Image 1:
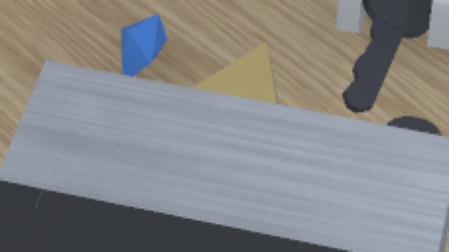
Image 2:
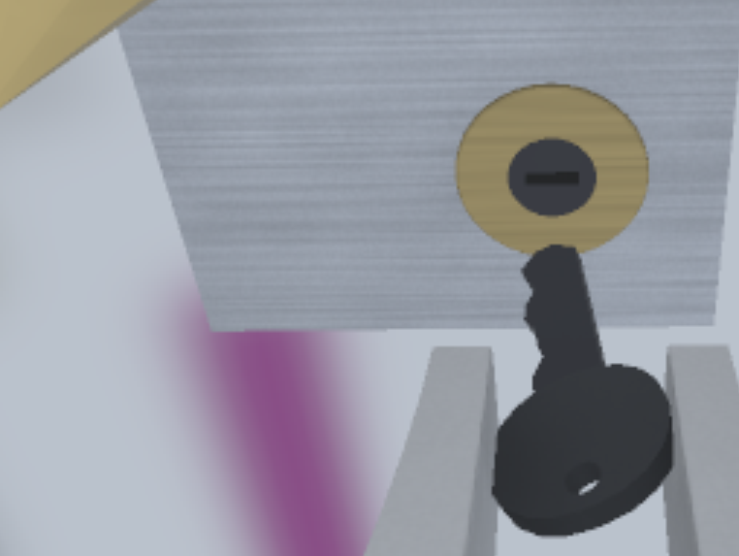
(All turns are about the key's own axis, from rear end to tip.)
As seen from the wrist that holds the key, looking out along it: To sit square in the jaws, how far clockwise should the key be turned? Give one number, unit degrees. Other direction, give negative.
23.2
